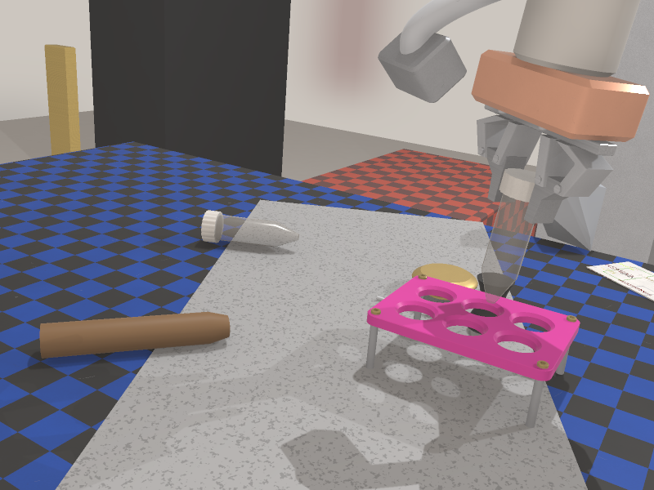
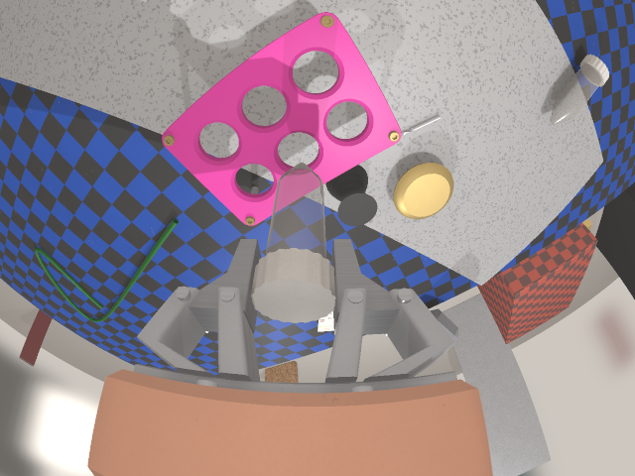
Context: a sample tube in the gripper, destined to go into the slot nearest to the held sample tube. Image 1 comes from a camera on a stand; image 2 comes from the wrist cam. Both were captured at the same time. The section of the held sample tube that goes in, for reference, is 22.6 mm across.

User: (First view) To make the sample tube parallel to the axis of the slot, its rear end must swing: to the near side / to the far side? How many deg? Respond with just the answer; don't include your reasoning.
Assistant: far side, 1°
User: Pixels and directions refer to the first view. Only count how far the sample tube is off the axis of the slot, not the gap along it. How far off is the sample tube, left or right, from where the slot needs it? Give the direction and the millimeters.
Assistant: 4.4 mm right
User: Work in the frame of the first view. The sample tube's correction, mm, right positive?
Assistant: -4.4 mm
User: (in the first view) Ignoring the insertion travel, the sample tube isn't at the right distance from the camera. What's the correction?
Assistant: Bring it closer to the camera.
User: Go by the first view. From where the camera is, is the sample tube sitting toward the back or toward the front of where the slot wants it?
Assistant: back
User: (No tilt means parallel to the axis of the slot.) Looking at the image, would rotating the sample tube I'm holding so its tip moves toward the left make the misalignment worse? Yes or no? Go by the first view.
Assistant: Yes
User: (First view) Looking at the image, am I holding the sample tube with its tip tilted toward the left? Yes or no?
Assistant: Yes
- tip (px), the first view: (490, 301)
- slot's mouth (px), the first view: (482, 307)
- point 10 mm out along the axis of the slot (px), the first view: (484, 293)
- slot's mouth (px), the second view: (298, 153)
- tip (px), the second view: (301, 167)
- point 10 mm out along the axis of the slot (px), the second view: (299, 161)
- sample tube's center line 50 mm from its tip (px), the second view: (297, 229)
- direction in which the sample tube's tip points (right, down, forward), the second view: [0.00, -0.72, 0.69]
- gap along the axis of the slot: 2.5 mm
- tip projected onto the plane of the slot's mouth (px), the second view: (301, 164)
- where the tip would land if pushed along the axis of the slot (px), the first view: (490, 305)
